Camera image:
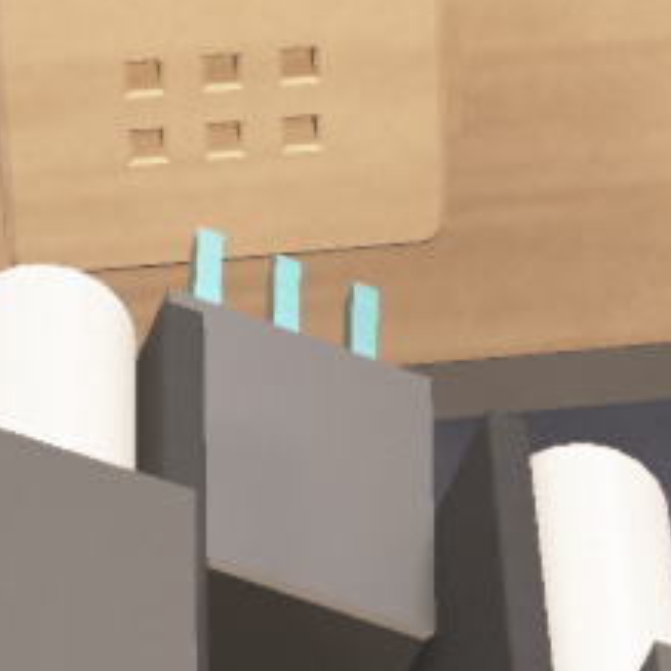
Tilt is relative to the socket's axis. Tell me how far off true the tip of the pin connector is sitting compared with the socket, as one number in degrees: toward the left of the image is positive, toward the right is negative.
-7°
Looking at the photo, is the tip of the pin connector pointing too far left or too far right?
It's pointing too far right.
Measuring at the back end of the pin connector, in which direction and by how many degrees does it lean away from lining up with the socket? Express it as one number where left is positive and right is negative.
+7°
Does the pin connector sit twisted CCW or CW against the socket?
It sits twisted 24° CW.
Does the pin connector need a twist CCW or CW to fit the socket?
It needs a 24° twist CCW.
